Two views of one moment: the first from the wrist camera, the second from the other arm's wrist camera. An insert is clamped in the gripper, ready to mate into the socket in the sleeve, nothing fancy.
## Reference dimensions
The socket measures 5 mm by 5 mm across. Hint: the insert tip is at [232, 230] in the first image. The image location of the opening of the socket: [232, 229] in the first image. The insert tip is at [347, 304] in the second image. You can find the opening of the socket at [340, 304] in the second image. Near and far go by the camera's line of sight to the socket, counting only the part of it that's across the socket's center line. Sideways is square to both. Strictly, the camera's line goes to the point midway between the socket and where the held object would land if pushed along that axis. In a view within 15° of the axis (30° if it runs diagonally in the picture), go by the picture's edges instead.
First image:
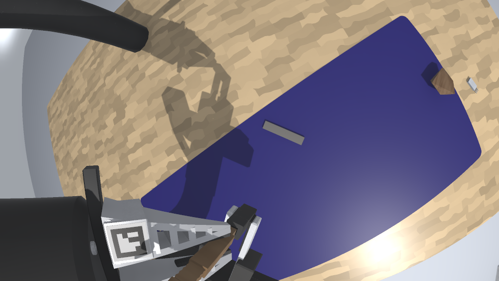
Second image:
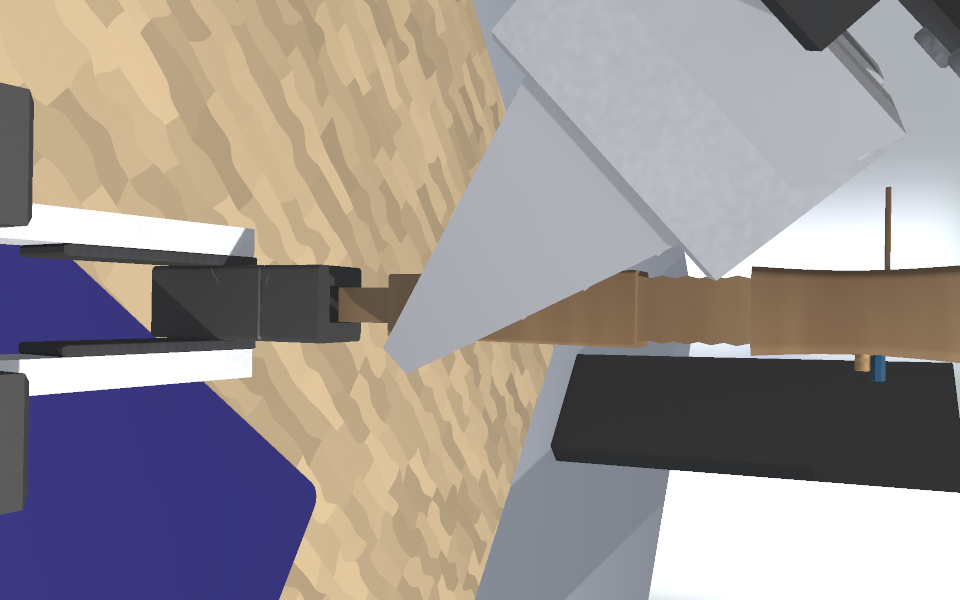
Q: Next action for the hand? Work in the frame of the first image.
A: It's lined up and straight, so push it straight in.
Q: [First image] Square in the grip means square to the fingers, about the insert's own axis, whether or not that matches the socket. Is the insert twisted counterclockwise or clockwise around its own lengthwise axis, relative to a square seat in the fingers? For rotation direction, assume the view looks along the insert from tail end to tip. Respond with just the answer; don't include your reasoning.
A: clockwise
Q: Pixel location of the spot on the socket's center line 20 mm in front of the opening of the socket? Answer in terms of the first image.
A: [217, 246]
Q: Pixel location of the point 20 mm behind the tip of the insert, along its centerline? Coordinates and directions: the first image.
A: [217, 247]
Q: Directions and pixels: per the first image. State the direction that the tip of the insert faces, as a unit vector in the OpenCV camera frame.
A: [0.30, -0.06, 0.95]
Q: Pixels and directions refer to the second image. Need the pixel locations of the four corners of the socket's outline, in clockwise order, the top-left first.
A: [330, 285], [351, 286], [350, 322], [329, 323]
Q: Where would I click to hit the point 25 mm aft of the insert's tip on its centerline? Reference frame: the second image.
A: [520, 307]
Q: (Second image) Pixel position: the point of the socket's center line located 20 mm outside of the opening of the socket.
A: [474, 306]
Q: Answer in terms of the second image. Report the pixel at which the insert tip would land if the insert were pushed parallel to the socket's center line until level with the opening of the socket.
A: [340, 304]
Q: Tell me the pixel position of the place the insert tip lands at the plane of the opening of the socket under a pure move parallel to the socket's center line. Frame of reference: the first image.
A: [232, 229]
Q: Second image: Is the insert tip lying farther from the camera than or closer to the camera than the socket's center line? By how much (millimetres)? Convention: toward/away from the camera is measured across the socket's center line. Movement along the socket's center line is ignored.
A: 0 mm
